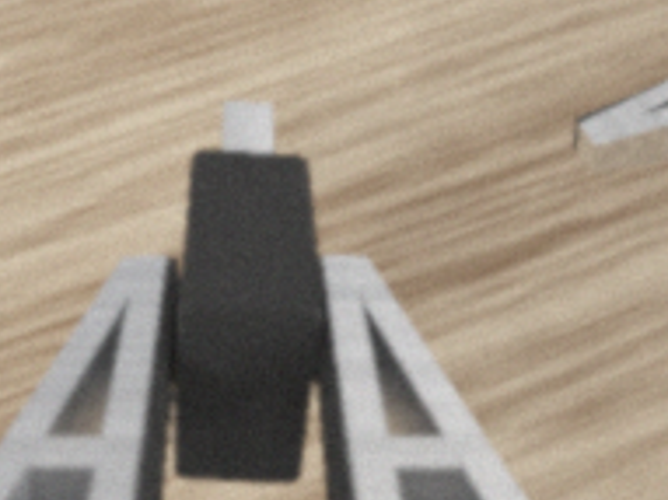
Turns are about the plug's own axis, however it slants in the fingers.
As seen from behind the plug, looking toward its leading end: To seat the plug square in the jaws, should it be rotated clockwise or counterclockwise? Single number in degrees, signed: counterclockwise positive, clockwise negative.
4.3
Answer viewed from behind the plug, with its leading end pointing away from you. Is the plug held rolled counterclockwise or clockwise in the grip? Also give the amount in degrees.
4.3 degrees clockwise
